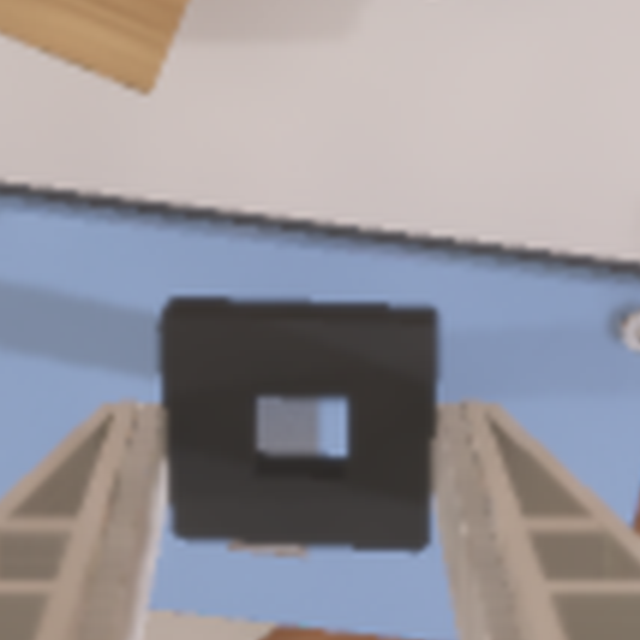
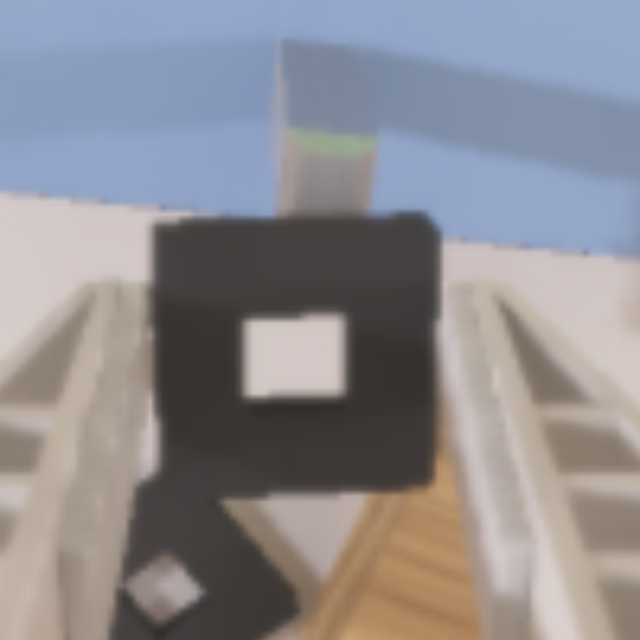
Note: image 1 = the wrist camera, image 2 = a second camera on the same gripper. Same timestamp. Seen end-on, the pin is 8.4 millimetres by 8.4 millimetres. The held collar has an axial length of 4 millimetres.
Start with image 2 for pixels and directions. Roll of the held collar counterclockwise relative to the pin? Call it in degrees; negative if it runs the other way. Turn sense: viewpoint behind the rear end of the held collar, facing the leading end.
+7.1

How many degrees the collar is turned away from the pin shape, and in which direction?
7.1° counterclockwise

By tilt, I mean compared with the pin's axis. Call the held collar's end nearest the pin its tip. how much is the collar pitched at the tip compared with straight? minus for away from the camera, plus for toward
-4.4°

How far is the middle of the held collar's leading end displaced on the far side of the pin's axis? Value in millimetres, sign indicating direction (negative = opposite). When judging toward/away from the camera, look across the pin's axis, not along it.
+14.5

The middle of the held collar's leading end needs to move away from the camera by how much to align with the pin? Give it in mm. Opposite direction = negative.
-14.5

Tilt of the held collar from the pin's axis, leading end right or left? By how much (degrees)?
Left, 4.2°

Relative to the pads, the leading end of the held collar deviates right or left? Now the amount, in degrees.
Unclear from this view: probably between 19.0° left and 13.0° right. A closer look or another angle would help.
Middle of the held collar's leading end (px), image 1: (302, 415)
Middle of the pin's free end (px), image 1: (271, 528)
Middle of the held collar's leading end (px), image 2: (293, 349)
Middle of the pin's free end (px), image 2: (328, 183)
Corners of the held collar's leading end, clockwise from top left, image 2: (148, 219), (433, 210), (427, 470), (157, 482)
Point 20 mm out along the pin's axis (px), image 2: (340, 268)
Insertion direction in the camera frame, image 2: [-0.03, -0.37, 0.93]
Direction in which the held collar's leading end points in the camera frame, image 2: [-0.09, -0.29, 0.95]
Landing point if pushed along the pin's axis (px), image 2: (292, 334)
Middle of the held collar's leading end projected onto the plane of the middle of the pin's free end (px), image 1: (303, 400)
